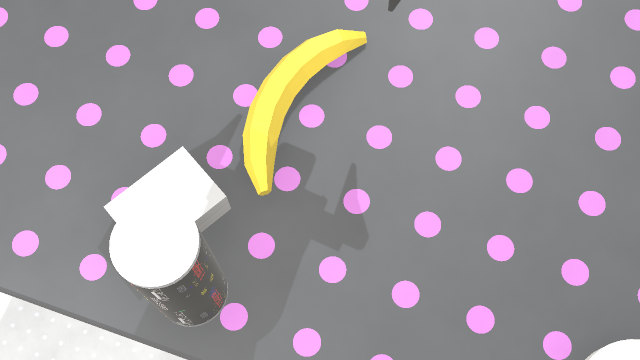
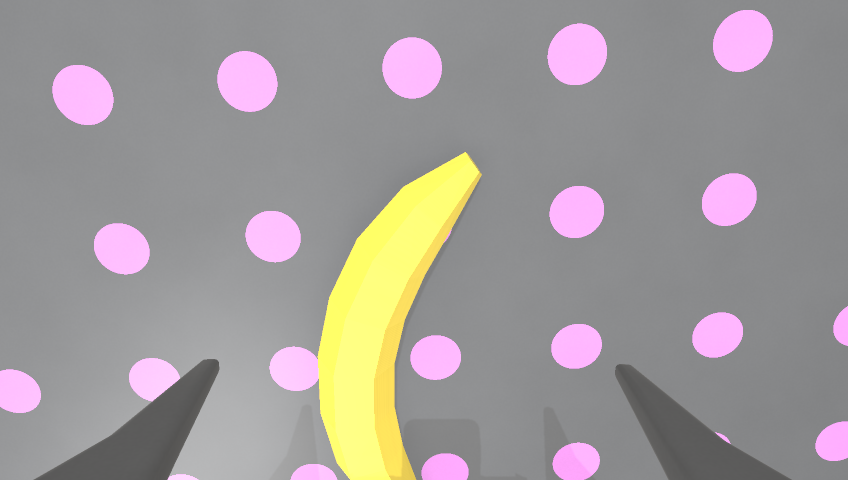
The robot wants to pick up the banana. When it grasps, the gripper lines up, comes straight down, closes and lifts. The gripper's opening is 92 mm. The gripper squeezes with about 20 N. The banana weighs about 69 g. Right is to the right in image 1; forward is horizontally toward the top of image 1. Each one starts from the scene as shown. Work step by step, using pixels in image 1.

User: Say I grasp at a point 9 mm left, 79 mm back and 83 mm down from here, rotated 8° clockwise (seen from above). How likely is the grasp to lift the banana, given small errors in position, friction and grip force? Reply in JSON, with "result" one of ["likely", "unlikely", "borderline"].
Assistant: Open fingertips: (270, 104) and (369, 163)
Their height above the table: 18 mm
Way in: a finger hits the banana at (268, 98).
Answer: {"result": "unlikely"}

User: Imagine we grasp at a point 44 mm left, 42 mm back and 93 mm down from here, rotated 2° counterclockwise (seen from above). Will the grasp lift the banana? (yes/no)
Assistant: Open fingertips: (223, 76) and (327, 117)
Their height above the table: 8 mm
Way in: clear.
The fingers overlap it by 17 mm from their tips.
Width at the pads: 28 mm
Once gripped, the pads press on it head-on.
Weight: about 69 g
Center of mass: (288, 93), 9 mm horizontally from the middle of where it's gripped
The pads can hold that.
Answer: yes
